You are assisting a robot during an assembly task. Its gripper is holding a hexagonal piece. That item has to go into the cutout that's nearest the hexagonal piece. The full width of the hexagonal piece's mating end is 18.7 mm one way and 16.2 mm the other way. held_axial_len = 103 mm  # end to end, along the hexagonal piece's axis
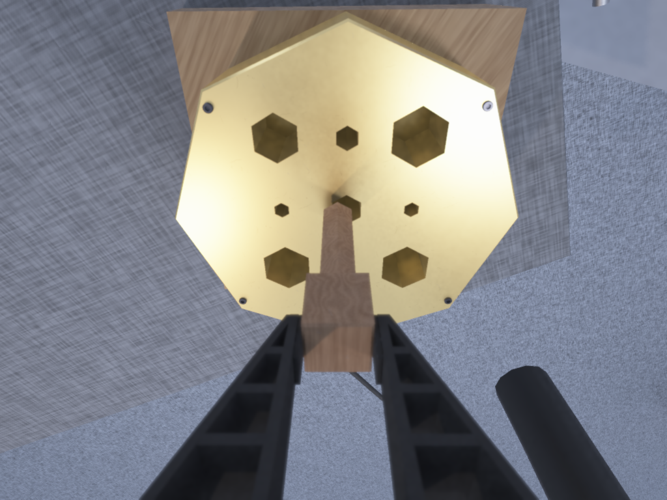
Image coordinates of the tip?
[337, 216]
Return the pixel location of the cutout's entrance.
[346, 210]
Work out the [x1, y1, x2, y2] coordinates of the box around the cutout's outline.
[331, 195, 361, 223]
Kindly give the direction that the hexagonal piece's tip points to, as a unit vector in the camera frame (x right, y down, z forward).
[0.01, -0.56, 0.83]
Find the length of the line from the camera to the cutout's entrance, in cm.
24.1 cm
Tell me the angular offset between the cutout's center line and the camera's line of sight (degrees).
28.2
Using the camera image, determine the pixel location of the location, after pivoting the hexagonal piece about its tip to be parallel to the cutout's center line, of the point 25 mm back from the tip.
[337, 239]
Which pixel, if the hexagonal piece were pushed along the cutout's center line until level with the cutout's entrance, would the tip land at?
[337, 209]
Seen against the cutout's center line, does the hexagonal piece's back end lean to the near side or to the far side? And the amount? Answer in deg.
0.0°
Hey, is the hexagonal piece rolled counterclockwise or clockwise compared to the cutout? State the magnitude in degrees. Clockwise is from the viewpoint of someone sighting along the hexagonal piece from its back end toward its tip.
0.0°
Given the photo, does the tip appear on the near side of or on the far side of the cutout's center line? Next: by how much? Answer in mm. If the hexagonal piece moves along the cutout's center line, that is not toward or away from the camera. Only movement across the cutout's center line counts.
0.5 mm to the near side
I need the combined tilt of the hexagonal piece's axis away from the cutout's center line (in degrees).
0.0
